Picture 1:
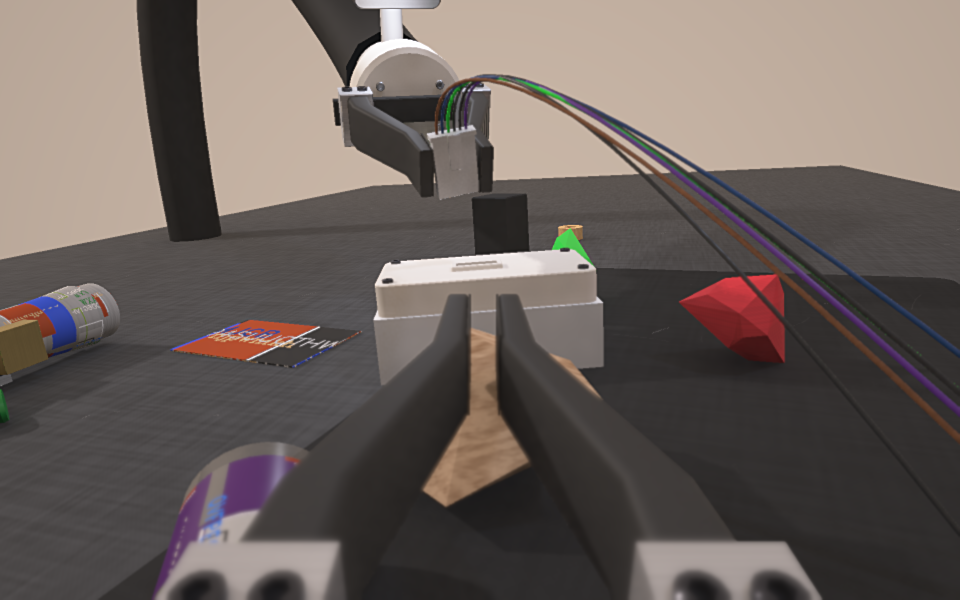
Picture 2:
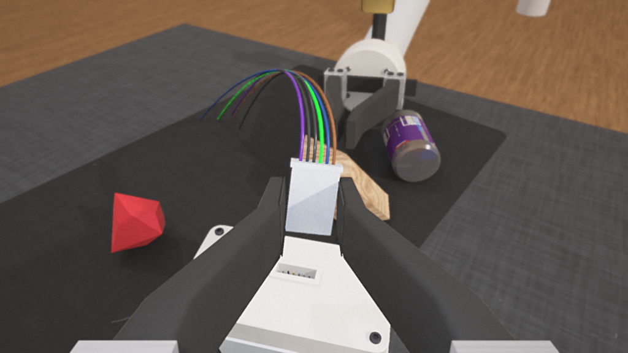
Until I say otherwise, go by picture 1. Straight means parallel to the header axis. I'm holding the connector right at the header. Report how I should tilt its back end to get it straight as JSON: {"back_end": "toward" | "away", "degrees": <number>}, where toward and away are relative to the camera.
{"back_end": "away", "degrees": 23}

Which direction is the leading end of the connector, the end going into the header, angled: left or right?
right

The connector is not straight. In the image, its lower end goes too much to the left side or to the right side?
right

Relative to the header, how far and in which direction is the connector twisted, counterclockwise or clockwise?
It's twisted 13° counterclockwise.

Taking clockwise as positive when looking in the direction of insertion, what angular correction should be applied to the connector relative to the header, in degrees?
13°

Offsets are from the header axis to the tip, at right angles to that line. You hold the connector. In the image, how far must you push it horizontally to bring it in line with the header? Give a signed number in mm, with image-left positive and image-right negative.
-6.0 mm

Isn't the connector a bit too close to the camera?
No

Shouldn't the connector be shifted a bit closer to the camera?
Yes

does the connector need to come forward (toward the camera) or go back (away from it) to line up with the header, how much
forward, 3.2 mm
